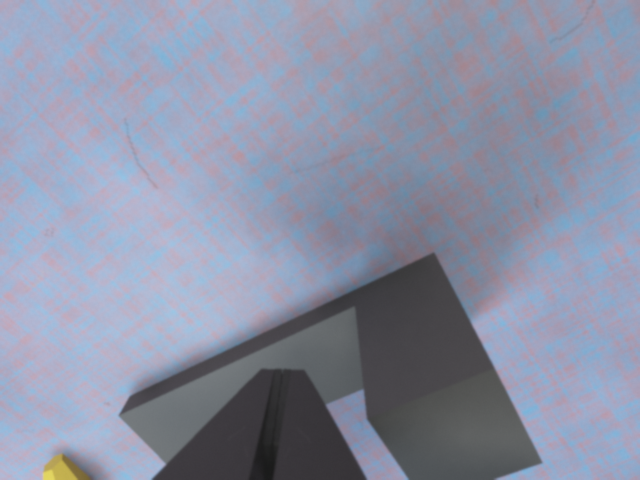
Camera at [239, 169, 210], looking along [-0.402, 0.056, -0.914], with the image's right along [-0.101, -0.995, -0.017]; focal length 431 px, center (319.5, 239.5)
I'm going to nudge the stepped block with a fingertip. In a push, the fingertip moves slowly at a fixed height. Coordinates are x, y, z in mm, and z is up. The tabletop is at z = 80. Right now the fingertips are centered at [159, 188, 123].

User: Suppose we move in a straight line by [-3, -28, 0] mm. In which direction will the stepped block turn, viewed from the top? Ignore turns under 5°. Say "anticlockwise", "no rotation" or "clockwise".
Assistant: clockwise

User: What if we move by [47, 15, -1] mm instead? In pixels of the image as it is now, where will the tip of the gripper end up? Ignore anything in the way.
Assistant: [188, 229]

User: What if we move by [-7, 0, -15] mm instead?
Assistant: [291, 371]

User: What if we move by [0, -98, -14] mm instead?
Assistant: [638, 331]

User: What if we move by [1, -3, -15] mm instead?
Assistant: [299, 348]

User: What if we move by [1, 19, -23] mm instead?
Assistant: [230, 337]

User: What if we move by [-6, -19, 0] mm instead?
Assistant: [356, 405]

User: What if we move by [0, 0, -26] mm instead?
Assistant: [291, 331]
